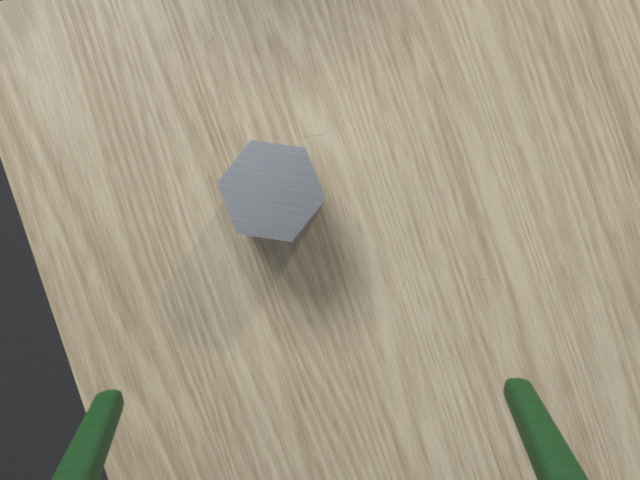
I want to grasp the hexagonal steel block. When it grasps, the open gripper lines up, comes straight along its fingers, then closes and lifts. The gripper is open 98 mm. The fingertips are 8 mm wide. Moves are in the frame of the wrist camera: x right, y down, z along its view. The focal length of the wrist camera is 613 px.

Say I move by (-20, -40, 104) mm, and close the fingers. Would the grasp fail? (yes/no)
yes

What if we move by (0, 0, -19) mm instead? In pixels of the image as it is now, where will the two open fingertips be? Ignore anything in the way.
(95, 420) and (529, 407)

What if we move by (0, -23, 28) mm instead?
(153, 297) and (476, 288)

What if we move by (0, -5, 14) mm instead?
(139, 367) and (488, 357)

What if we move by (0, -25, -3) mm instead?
(119, 300) and (507, 290)

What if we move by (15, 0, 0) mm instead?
(180, 398) and (560, 386)
